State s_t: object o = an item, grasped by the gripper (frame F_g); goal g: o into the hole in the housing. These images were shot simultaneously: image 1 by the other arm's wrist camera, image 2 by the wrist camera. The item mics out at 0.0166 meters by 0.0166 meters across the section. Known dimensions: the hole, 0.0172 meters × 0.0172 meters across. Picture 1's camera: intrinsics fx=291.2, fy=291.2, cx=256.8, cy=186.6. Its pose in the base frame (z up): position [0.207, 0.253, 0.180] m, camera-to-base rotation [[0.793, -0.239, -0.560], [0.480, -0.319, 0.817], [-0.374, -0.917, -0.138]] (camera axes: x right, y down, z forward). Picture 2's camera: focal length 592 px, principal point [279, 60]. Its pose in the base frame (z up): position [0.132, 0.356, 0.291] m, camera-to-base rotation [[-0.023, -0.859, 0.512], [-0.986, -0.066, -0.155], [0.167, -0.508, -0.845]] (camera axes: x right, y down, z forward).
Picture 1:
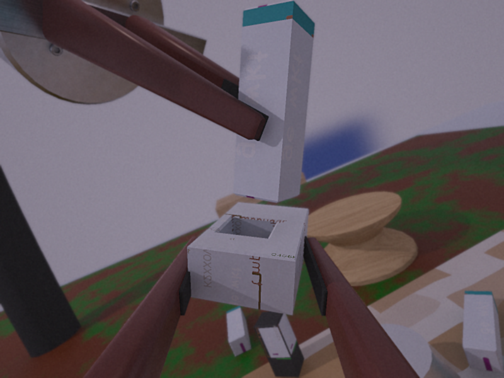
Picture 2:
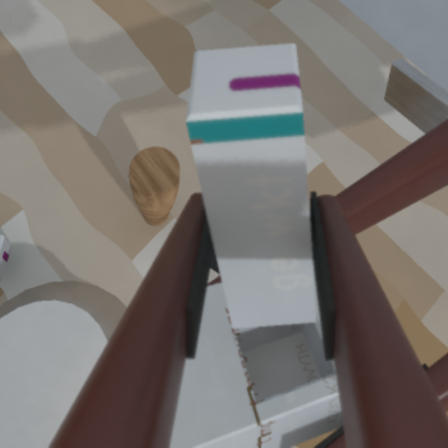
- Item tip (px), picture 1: [267, 195]
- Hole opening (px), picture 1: [248, 225]
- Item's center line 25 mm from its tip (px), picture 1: [272, 120]
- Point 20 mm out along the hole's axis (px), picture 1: [249, 170]
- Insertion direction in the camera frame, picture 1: [-0.02, 0.97, 0.23]
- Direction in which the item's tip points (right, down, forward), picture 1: [-0.07, 0.98, 0.16]
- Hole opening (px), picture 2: [282, 345]
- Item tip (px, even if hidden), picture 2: [273, 289]
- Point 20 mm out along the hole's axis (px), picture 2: [283, 292]
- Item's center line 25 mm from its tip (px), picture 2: [262, 212]
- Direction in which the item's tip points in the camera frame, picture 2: [0.07, 0.80, 0.60]
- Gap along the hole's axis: 11.5 mm
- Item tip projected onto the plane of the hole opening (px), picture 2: [273, 318]
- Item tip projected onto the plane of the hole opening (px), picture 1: [266, 227]

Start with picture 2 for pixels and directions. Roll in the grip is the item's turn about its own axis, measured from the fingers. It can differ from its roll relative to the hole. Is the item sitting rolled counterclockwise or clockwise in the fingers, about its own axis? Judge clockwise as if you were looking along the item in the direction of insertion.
Counterclockwise

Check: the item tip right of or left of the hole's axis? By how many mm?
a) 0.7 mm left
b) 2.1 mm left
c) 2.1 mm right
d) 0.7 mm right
b

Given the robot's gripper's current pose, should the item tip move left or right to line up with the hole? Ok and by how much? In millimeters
2.1 mm right

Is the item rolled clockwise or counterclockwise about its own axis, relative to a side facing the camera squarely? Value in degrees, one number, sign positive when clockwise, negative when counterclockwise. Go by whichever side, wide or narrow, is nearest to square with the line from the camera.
5

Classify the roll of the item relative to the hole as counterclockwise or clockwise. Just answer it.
Clockwise

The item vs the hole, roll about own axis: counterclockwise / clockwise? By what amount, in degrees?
17° clockwise

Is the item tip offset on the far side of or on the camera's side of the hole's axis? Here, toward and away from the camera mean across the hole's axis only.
Far side

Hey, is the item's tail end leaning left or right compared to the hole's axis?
Left
